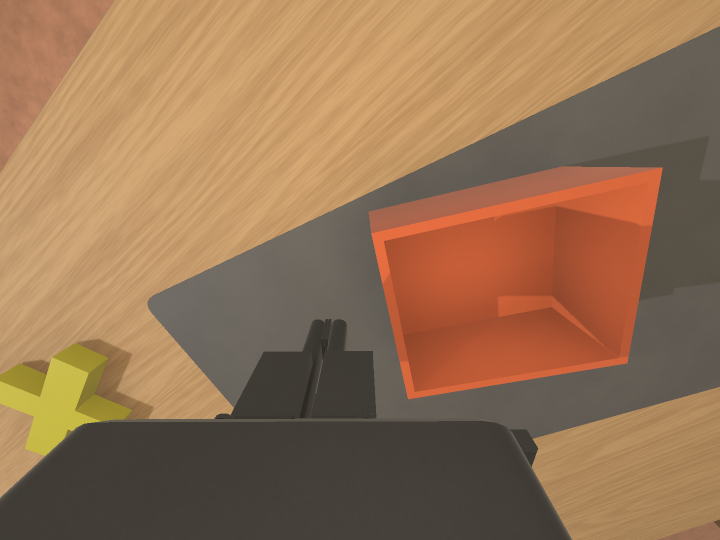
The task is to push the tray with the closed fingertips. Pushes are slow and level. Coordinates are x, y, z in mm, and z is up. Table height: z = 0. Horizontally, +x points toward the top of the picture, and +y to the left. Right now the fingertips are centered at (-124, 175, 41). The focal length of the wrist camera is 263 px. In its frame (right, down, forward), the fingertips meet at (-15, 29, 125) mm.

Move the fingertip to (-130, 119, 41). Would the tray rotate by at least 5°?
Yes

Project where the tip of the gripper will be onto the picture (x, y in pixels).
(446, 341)
